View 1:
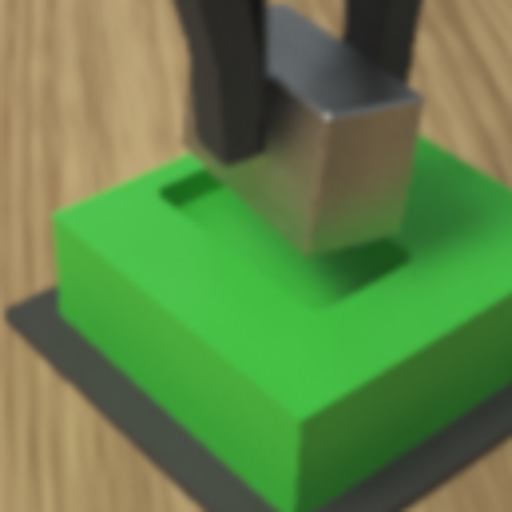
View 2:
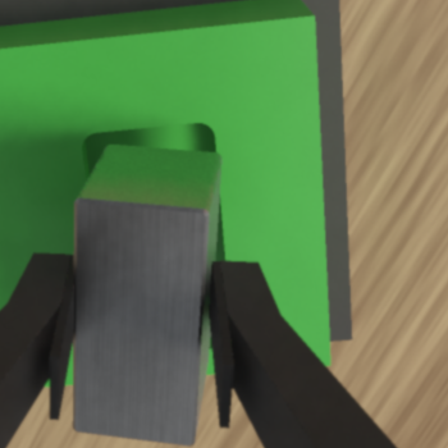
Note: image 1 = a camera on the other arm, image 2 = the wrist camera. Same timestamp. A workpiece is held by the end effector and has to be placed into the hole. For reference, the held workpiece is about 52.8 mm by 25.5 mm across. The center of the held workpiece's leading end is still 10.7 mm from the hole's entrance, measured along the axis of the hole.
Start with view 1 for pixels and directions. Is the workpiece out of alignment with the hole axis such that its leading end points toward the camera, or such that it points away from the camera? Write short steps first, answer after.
If it were straight, the workpiece would be seen about 55° from end-on
It's seen about 61° from end-on
Its back end leans 61 - 55 = 6° away from the camera, so its leading end points toward the camera
=> toward

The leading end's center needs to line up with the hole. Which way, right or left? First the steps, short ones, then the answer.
Leading end at [286, 188], hole at [281, 223]
Gap along the axis ≈ 10.7 mm
Pushed straight in, it lands at [284, 226]
Its miss has a component of 3.6 px right
Scale that way ≈ 4.38 px/mm
Offset = 3.6 / 4.38 = 0.8 mm
=> left

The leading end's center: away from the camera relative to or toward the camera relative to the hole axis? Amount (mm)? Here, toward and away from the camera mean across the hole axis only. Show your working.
View 1: leading end at [286, 188], hole at [281, 223]
View 2: leading end at [158, 257], hole at [159, 244]
Let g be the gap along the axis, d the offset away from view 1's camera, and s the offset to the right in view 1
s ≈ 0.8 mm
In view 1 it looks 7.9 mm out along the axis: 0.8 g + 0.6 d = 7.9
In view 2 it looks 0.0 mm across the axis (right is positive): -0.59 d - 0.81 s = 0.0
Solving: g = 10.7 mm, d = -1.1 mm
=> toward, 1.1 mm

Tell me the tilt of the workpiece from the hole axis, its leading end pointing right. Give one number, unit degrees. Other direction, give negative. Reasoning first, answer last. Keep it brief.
Leading end at [286, 188]
30 mm back along its center line: [302, 67]
If it were straight, that would be at [290, 72]
The difference has a component of 12.4 px right
At about 4.7 px/mm, that's 12.4 / 4.7 = 2.6 mm
Its back end leans asin(2.6 / 30) = 5° that way, so its leading end points left
=> -5

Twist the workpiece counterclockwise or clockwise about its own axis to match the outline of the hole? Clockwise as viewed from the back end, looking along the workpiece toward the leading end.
counterclockwise

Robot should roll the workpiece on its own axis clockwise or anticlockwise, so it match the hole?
anticlockwise
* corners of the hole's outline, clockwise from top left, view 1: [152, 191], [251, 146], [418, 258], [316, 315]
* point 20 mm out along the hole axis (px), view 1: [283, 151]
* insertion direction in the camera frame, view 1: [0.02, 0.82, 0.57]
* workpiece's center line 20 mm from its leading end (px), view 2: [146, 298]
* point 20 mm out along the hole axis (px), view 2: [158, 280]
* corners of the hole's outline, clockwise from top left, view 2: [80, 134], [214, 121], [232, 347], [109, 356]
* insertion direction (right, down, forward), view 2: [0.05, -0.34, 0.94]
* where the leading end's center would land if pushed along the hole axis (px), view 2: [159, 239]
